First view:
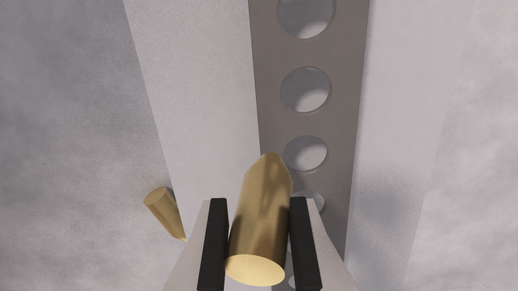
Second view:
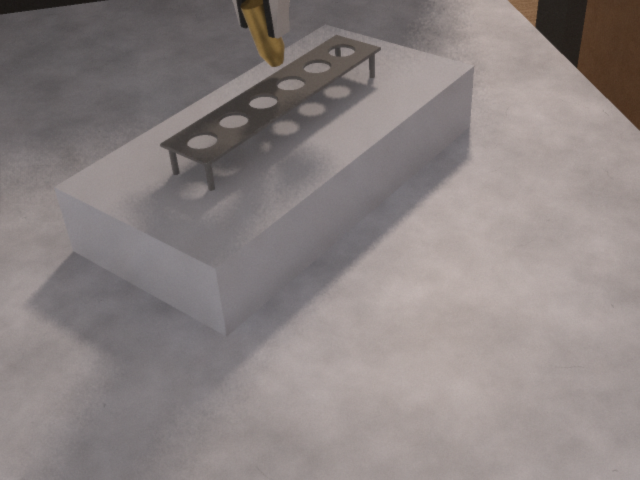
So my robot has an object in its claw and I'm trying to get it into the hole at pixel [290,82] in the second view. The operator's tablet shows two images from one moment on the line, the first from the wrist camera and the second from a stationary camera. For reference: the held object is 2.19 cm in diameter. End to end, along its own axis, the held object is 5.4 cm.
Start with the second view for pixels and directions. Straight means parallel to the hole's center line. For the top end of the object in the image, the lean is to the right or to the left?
left
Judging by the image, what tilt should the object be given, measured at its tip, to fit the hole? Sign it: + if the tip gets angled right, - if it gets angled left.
-14°
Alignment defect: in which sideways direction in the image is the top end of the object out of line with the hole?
Left
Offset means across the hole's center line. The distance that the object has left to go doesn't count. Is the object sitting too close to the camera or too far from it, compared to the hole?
Too far
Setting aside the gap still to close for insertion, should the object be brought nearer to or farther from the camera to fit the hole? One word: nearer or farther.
nearer
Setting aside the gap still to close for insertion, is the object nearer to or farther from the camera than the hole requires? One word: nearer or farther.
farther
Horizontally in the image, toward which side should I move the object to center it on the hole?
The right.
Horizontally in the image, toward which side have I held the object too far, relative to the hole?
The left.
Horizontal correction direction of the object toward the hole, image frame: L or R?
R
